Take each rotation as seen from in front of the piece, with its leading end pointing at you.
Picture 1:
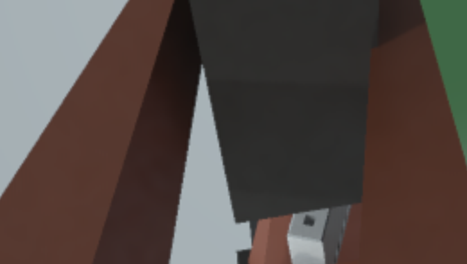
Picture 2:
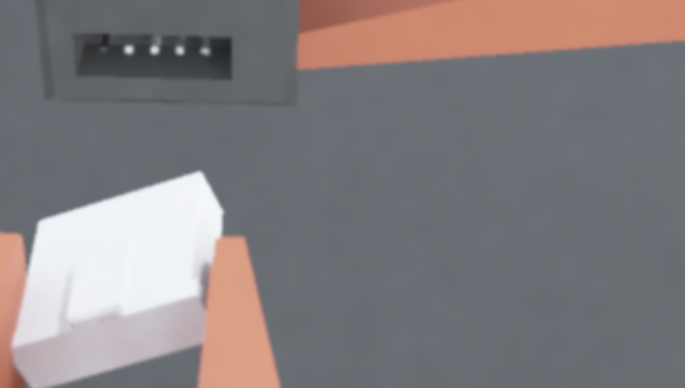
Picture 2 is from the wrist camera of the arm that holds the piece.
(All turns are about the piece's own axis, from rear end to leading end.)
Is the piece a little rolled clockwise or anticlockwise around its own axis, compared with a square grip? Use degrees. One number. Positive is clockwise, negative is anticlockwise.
+22.1

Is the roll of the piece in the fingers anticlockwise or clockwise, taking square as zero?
clockwise
